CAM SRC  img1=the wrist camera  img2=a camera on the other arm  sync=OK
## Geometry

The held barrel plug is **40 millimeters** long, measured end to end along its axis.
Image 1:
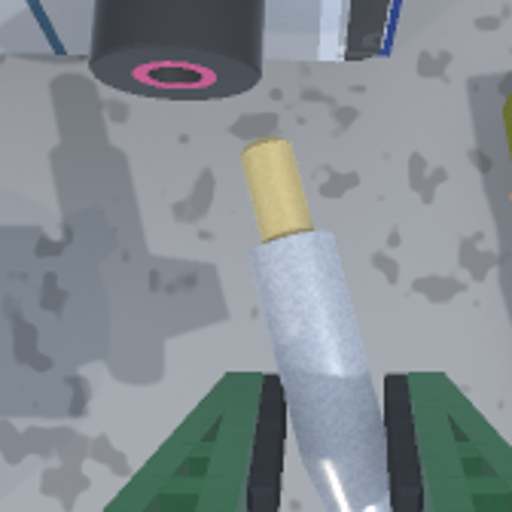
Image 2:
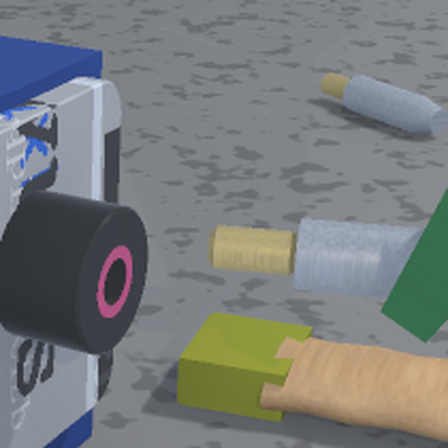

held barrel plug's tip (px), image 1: (263, 142)
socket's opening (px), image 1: (174, 75)
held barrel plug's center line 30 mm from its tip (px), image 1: (338, 426)
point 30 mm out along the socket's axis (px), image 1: (158, 354)
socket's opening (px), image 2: (115, 282)
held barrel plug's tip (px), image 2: (209, 246)
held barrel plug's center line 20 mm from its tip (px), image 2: (372, 260)
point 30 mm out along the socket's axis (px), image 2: (345, 334)
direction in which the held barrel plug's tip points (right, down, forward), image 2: [-0.97, -0.11, 0.24]
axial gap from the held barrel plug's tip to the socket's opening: 8.0 mm
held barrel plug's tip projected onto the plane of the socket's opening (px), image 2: (152, 234)
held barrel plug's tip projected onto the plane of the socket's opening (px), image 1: (266, 69)
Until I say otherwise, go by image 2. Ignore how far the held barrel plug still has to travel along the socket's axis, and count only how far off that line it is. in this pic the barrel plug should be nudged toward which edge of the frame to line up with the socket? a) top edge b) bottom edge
b
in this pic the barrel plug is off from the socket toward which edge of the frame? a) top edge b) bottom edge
a
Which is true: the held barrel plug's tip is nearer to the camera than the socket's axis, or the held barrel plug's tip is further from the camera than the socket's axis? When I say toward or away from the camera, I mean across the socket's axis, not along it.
further
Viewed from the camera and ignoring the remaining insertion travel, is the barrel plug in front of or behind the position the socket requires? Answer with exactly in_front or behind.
behind
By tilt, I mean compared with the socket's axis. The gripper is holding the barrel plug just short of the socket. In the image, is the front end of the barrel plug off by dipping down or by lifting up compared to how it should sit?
down
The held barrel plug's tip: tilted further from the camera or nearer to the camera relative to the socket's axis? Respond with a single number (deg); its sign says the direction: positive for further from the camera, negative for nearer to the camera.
-15
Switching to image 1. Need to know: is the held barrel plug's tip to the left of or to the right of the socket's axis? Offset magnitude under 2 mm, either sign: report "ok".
right
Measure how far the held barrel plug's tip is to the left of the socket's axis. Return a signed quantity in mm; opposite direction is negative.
-9.8
